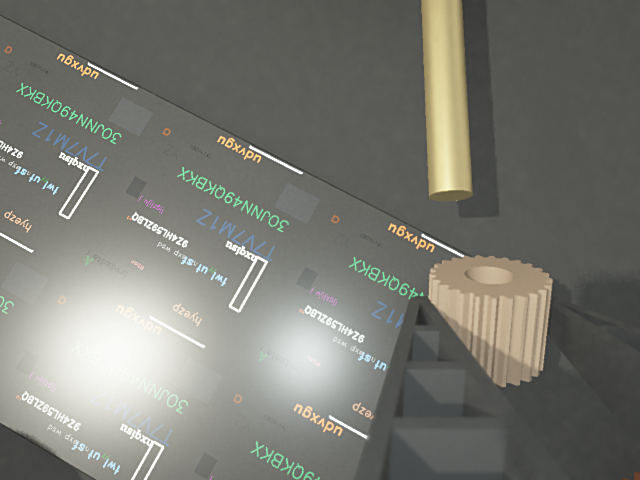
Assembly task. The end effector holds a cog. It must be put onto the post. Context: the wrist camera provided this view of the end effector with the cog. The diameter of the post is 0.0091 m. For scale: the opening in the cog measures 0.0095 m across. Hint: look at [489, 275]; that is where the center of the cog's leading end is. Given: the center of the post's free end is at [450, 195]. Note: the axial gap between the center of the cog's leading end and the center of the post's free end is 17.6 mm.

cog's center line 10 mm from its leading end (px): [486, 320]
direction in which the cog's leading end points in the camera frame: [-0.03, -0.95, -0.31]
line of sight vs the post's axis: 75 deg
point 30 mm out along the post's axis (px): [457, 338]
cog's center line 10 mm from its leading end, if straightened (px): [492, 325]
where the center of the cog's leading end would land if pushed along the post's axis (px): [484, 189]
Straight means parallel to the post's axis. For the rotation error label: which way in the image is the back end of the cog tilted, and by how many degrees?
Left, 6°
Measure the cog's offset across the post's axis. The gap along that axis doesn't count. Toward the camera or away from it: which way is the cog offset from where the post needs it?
Toward
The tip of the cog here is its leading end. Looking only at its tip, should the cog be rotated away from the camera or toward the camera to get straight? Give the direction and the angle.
Away from the camera, 28°
